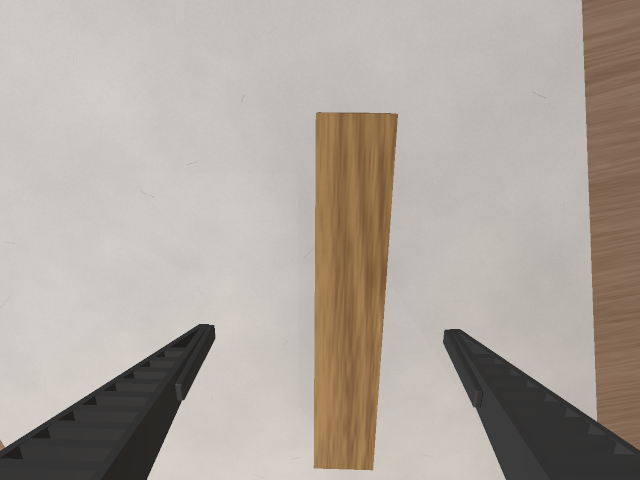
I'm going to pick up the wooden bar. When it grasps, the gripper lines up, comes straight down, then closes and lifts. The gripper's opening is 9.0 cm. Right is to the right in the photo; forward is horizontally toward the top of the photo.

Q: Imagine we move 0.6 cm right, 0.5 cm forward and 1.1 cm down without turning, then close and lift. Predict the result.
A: It's held firmly, and lifts cleanly.
